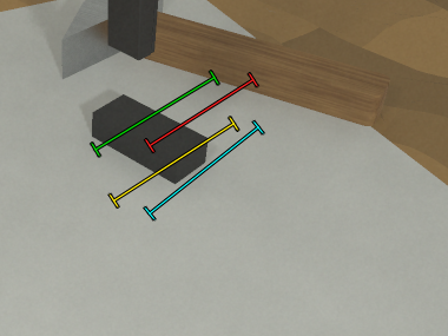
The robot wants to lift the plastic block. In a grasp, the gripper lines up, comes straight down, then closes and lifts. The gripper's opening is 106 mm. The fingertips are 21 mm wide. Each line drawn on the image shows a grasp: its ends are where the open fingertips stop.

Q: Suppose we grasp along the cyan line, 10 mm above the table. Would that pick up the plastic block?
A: No
